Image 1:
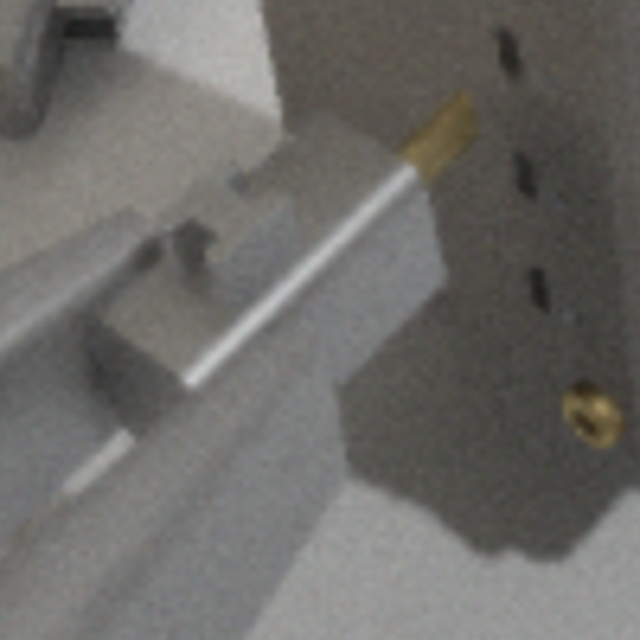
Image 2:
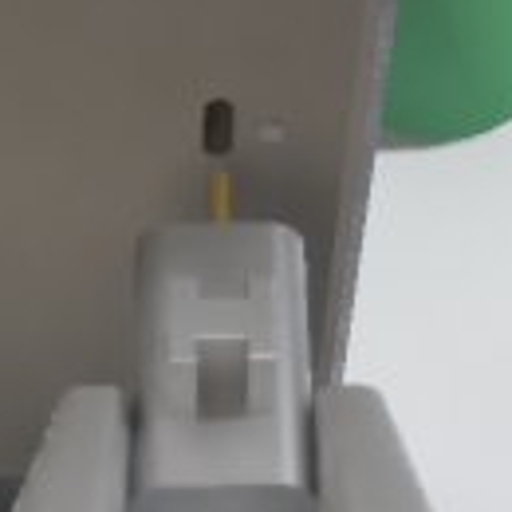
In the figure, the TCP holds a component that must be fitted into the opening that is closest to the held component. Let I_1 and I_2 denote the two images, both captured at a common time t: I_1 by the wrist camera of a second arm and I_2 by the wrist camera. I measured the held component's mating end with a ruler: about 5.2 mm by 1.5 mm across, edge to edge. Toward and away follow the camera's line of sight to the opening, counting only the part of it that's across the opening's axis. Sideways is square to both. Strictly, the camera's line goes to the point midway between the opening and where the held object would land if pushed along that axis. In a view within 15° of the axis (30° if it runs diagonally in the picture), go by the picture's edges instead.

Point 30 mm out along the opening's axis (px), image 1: (211, 329)
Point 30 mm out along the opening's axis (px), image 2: (218, 454)
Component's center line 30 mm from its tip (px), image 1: (169, 399)
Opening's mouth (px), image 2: (218, 127)
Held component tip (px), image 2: (217, 193)
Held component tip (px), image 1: (469, 112)
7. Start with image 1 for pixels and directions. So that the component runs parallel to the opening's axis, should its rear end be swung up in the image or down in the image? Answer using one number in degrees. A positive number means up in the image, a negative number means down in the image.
1
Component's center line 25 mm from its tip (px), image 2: (222, 471)
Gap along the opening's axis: 4.6 mm
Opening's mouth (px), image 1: (509, 54)
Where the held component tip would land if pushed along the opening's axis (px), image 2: (217, 148)
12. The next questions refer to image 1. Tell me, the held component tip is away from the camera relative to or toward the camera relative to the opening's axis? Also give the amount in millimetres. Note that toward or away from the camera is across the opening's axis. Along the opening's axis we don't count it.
Away, 1.9 mm
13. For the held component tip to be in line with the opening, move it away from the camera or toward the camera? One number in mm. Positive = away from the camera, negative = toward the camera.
-1.9
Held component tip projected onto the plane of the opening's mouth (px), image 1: (511, 73)
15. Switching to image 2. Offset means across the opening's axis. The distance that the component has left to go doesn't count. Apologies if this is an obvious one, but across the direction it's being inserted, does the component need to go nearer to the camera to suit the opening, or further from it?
nearer
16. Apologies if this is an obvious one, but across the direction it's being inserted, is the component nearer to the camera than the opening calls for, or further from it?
further
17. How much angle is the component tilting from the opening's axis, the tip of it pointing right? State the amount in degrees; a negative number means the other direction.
-1
